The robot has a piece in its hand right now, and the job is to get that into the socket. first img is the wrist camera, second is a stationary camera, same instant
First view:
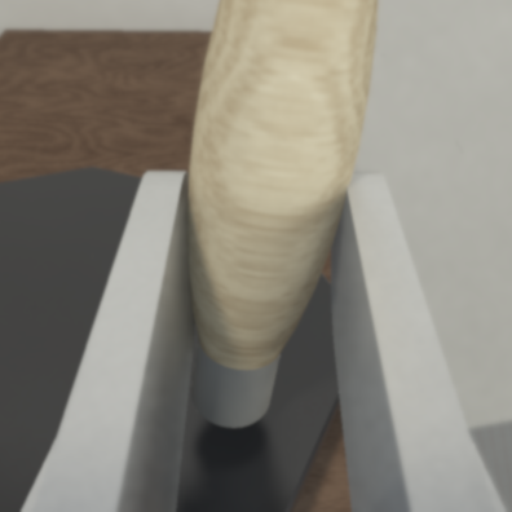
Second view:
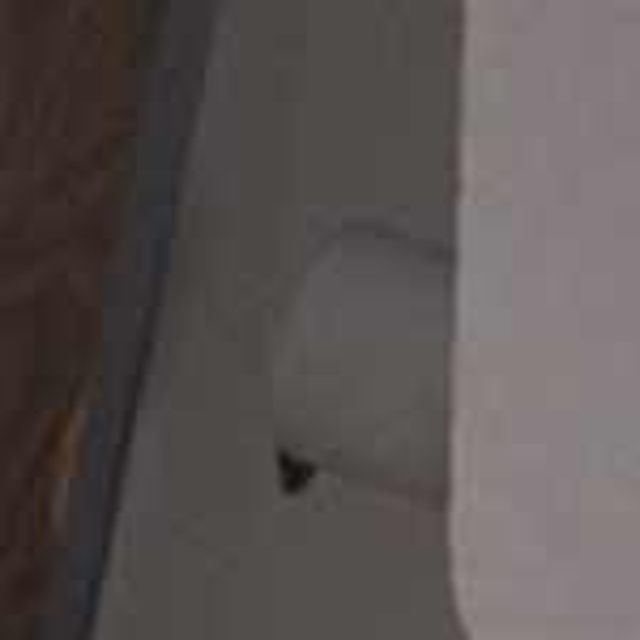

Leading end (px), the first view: (230, 397)
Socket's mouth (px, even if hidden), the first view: (146, 363)
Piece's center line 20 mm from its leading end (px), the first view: (251, 276)
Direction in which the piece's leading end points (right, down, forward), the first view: [-0.15, 0.83, 0.53]
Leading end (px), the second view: (323, 338)
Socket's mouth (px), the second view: (321, 376)
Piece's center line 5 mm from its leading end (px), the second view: (430, 373)
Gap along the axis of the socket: 0.0038 m
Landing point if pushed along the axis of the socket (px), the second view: (237, 315)
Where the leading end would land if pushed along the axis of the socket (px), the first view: (230, 418)

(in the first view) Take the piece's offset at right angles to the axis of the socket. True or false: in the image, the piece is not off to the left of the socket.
True

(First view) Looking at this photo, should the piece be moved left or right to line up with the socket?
It should be moved left.

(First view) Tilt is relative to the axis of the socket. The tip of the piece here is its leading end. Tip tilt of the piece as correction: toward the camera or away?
As correction, the tip should be tilted 2.7° toward the camera.

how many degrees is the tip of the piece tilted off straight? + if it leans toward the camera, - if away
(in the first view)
-2.7°

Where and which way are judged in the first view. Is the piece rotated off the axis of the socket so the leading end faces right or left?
Left

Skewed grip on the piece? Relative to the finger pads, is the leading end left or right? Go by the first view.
Left

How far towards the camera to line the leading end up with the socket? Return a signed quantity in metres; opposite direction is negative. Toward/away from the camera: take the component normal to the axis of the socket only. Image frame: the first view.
-0.0117

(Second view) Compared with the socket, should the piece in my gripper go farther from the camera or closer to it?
It should go farther from the camera.

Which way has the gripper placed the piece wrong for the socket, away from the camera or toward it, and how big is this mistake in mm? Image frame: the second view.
Toward the camera, 15.9 mm.
